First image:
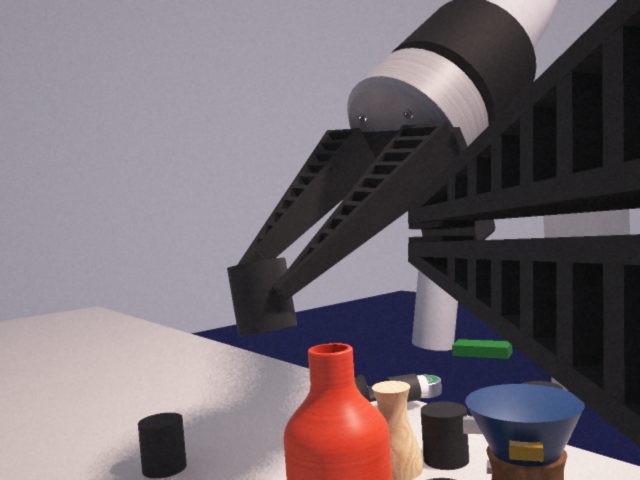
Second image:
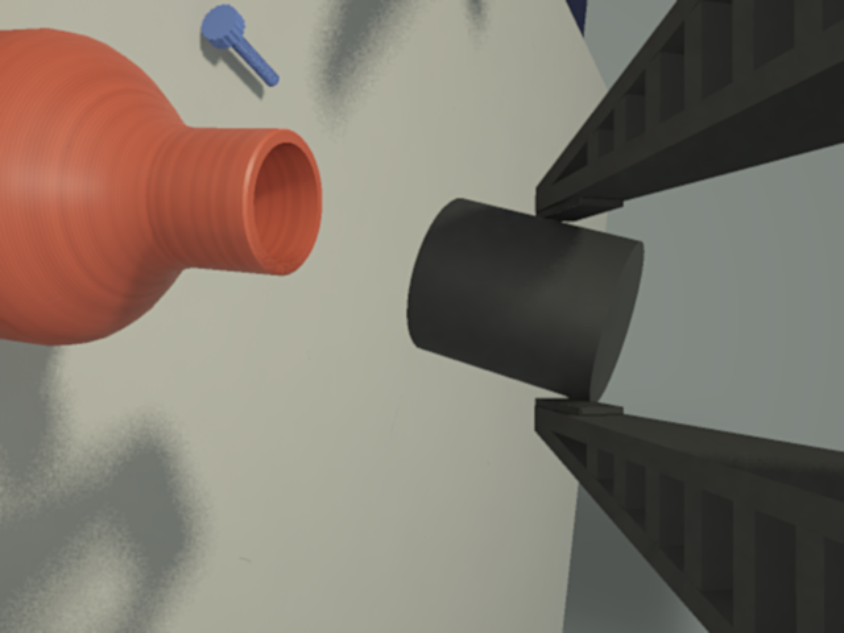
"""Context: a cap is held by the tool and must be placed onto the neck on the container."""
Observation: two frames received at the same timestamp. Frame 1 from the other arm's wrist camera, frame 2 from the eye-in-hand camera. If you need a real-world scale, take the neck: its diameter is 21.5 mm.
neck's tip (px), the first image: [330, 348]
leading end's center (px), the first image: [268, 330]
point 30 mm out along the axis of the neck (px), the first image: [325, 287]
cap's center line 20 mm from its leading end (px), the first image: [260, 287]
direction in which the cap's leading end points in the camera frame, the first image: [0.18, 0.98, -0.08]
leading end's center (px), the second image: [442, 274]
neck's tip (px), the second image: [287, 203]
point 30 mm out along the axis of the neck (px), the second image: [482, 213]
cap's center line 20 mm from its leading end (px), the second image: [550, 304]
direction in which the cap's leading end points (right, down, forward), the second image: [-0.89, -0.27, 0.37]
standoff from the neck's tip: 14 mm
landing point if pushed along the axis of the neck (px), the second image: [371, 268]
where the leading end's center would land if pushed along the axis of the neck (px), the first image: [270, 360]
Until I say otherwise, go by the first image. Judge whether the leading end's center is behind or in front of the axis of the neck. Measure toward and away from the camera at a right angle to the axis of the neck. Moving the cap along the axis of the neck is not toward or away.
in front
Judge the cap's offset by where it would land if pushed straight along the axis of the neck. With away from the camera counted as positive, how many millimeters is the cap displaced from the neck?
-12 mm
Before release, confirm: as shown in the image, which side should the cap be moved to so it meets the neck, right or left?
Right
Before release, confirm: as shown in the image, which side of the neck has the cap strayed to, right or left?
Left
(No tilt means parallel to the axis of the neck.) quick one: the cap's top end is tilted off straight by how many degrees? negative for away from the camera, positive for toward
-9°
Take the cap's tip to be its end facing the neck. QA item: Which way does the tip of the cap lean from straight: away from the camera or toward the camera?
The tip leans 9° toward the camera.
